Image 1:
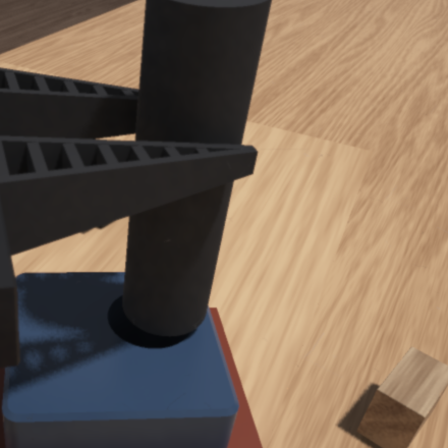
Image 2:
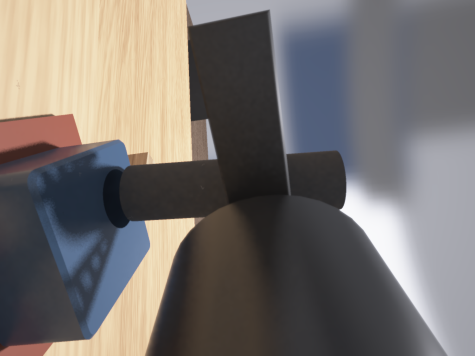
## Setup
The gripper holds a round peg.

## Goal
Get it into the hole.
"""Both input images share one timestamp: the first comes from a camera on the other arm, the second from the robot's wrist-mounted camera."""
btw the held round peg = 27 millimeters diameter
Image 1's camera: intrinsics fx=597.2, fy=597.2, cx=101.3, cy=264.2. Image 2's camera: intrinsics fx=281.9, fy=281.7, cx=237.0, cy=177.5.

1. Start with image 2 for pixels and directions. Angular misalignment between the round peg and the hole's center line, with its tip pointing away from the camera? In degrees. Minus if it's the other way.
0
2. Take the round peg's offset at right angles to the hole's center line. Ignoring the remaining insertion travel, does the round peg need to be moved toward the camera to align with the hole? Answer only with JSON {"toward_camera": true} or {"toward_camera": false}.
{"toward_camera": true}
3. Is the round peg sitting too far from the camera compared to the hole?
Yes
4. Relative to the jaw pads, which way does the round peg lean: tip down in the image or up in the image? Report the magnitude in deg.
Up, 5°
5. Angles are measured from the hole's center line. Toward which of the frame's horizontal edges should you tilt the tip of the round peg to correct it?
Toward the bottom edge
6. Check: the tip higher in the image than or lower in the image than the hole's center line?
Higher
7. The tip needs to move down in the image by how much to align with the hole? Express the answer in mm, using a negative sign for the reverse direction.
1.6
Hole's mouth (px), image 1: (150, 317)
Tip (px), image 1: (164, 304)
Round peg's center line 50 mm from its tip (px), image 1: (183, 170)
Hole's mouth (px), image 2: (119, 198)
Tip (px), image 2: (133, 193)
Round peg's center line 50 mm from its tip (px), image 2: (236, 186)
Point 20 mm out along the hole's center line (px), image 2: (160, 193)
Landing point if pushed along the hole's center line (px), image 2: (123, 194)
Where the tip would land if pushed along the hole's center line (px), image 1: (162, 316)
